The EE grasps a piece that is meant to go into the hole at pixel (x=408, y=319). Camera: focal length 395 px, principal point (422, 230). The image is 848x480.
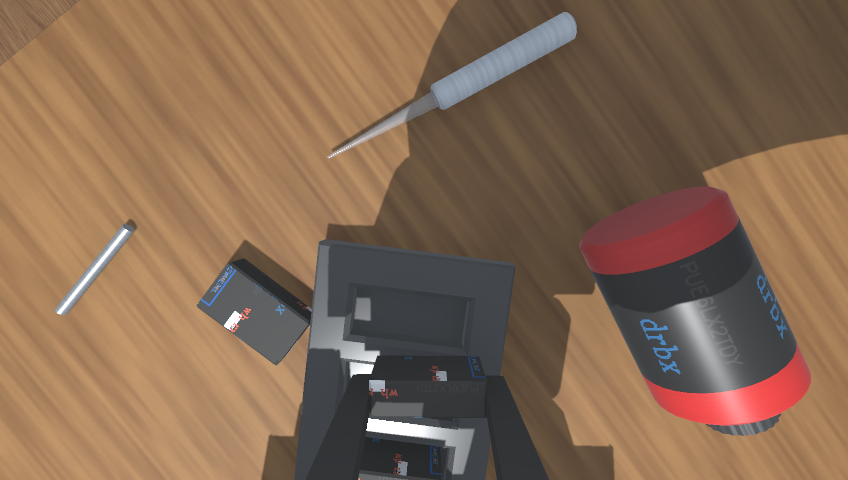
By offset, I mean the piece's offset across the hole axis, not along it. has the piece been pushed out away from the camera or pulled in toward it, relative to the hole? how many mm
pushed out away from the camera, 18 mm
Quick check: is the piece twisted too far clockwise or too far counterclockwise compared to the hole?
counterclockwise
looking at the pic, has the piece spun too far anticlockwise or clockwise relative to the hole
anticlockwise
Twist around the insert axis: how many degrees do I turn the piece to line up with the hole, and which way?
7°, clockwise
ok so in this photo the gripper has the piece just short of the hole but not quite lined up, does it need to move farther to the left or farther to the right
farther to the left
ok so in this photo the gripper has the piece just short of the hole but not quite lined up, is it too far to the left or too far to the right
too far to the right
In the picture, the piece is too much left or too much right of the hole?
Too much right
